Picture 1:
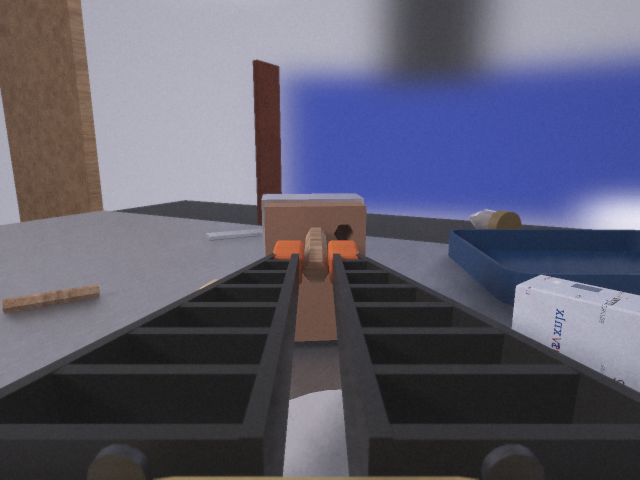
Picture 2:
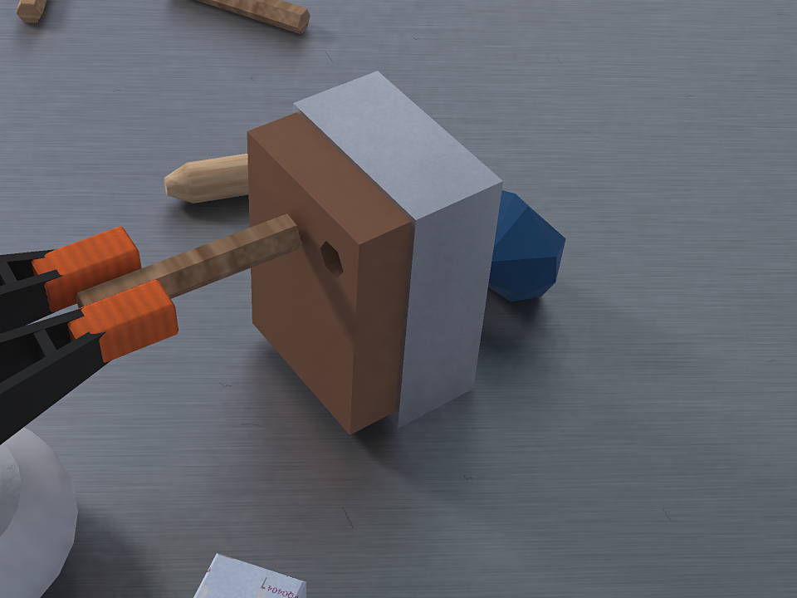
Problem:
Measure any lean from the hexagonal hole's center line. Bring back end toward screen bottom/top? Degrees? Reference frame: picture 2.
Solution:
Toward screen bottom, 2°

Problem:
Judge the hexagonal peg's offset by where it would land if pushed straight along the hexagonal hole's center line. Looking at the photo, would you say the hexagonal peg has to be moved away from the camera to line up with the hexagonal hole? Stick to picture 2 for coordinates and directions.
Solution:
No

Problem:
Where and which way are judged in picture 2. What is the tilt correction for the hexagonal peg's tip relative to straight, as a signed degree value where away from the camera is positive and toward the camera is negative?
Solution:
+5°

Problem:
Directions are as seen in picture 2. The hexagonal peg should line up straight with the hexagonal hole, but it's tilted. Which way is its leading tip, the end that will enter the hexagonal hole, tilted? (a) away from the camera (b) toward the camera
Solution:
b

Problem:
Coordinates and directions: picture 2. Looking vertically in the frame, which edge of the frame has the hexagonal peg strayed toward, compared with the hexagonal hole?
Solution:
The top edge

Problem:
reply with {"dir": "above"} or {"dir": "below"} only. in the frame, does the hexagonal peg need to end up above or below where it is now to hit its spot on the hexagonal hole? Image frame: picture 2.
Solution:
{"dir": "below"}

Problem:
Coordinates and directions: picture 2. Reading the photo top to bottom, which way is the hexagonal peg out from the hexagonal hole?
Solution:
Toward the top
